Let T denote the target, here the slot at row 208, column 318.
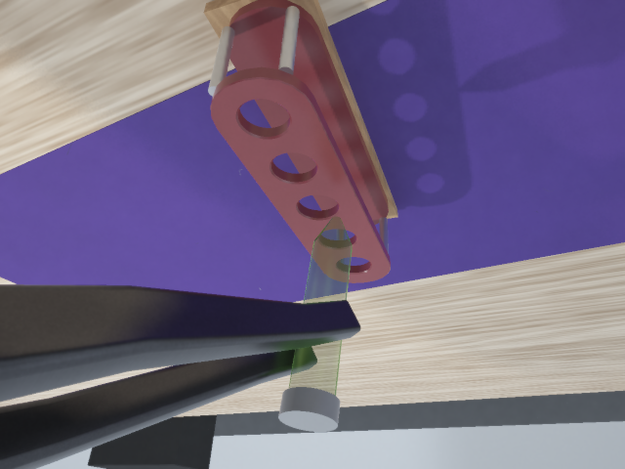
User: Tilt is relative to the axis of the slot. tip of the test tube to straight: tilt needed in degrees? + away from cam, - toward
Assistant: -6.9°

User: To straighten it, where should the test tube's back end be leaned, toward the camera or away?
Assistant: It should be leaned away from the camera.

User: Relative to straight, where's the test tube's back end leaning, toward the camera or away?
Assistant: It's leaning toward the camera.

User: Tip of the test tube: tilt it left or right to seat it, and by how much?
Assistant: Left by 5.0°

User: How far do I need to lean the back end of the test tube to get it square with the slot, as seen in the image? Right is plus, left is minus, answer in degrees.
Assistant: 5.0°

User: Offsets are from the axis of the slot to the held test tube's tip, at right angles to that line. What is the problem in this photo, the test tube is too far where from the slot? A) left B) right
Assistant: B

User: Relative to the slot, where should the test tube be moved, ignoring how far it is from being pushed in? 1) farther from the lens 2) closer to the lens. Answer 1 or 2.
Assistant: 1

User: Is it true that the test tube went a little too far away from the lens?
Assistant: No

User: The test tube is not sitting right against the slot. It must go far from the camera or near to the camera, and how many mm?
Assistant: Far from the camera, by 7 mm.
